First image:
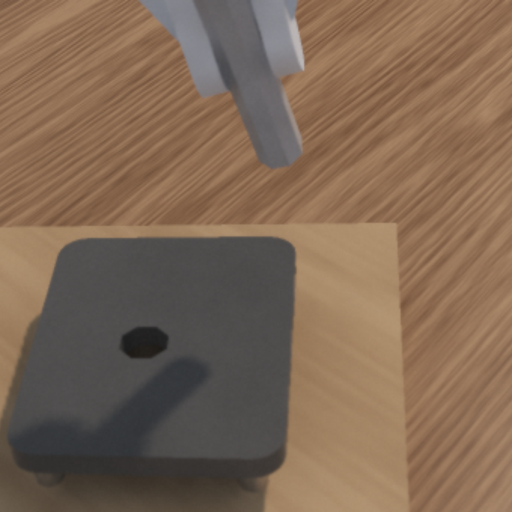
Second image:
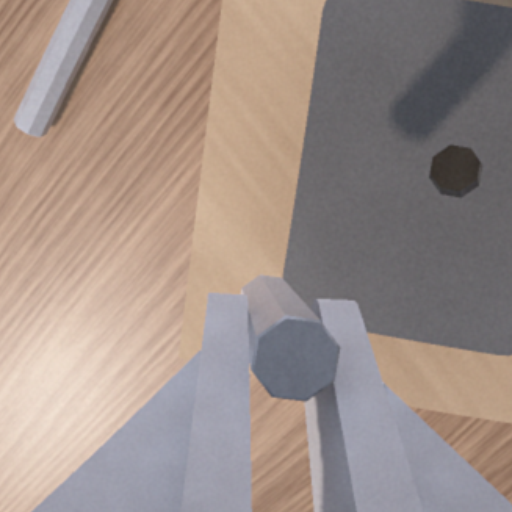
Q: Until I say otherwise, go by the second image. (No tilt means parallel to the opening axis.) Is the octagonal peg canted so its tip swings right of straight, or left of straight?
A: Left

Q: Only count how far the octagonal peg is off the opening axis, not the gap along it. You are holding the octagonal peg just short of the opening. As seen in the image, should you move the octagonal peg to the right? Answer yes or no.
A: Yes

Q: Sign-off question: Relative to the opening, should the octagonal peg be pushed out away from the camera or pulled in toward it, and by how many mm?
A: In toward the camera, 17 mm

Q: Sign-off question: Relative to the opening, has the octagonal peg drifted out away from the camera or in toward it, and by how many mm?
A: Out away from the camera, 17 mm

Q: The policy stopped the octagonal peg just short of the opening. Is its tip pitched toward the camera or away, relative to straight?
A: Its tip is pitched away from the camera.

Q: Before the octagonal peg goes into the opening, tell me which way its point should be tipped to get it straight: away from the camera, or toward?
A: Toward

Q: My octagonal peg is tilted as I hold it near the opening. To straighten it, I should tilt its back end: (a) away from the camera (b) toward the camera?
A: a
